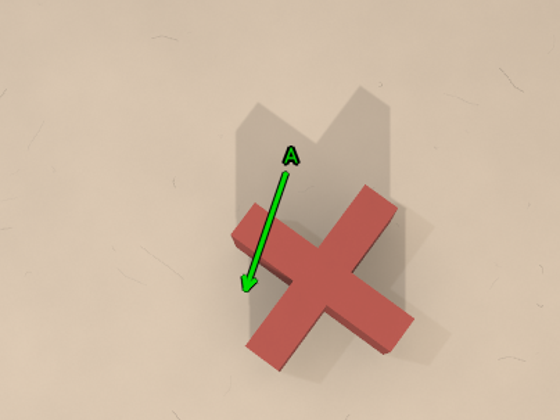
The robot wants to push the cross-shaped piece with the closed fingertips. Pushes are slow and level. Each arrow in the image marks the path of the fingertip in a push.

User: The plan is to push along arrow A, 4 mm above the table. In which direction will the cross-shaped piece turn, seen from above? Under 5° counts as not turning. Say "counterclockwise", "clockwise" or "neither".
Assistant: counterclockwise
